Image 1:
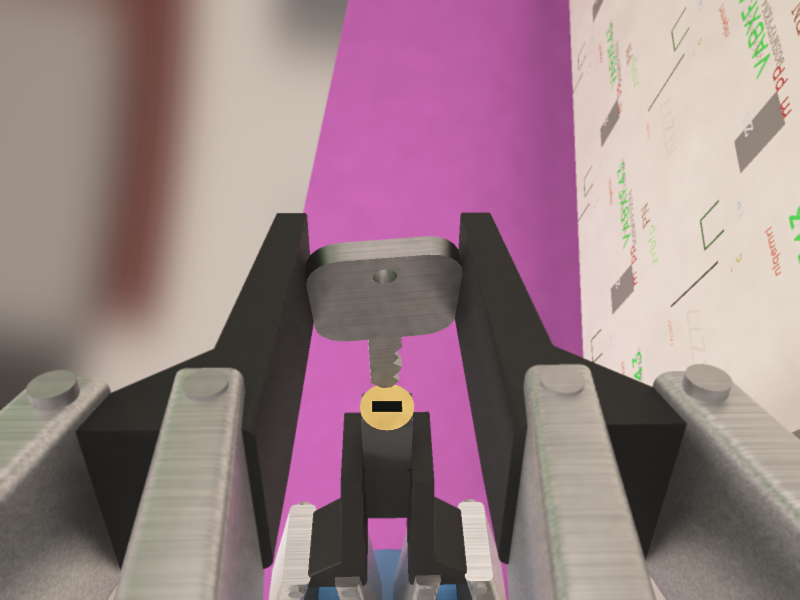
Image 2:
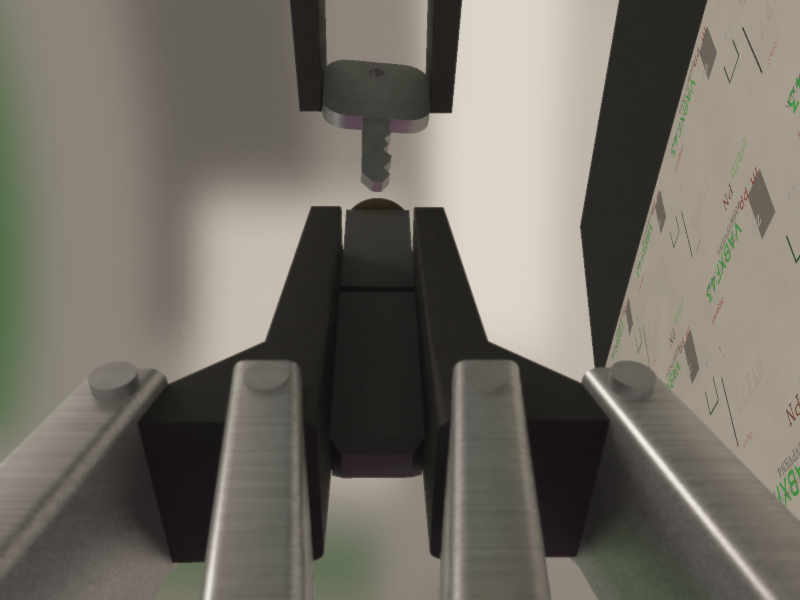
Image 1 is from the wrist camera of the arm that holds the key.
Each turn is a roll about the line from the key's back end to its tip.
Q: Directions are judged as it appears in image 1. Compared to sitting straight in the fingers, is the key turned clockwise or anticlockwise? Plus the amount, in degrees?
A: 4.8° anticlockwise
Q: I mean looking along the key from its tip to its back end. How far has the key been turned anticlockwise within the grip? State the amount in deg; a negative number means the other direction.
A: -4.8
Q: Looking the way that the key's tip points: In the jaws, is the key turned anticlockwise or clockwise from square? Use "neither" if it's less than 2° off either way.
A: anticlockwise
